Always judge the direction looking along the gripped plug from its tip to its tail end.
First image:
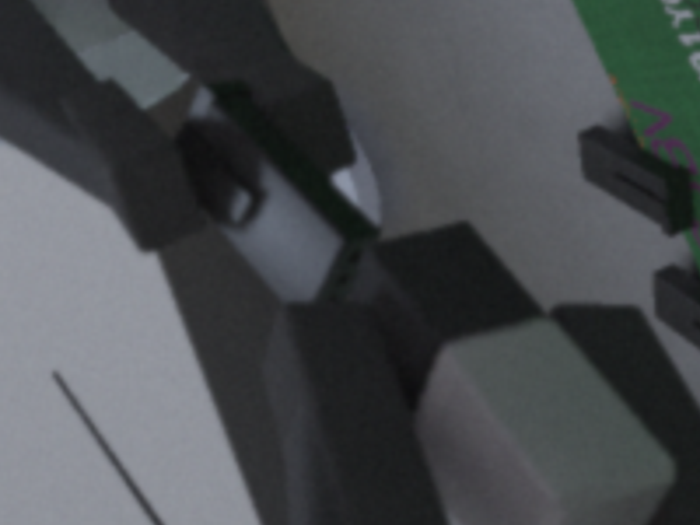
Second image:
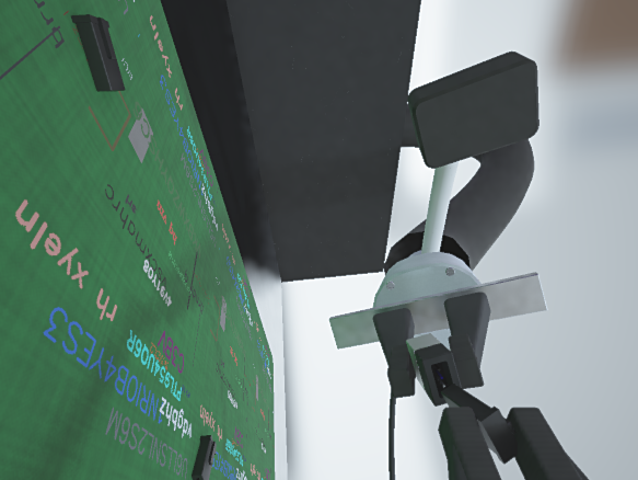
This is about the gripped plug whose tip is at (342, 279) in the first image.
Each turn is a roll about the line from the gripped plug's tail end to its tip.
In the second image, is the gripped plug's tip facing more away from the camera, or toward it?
Away
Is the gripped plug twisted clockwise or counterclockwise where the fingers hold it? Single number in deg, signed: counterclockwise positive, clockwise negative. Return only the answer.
-30
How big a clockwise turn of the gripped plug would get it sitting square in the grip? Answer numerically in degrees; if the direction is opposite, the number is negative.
-30
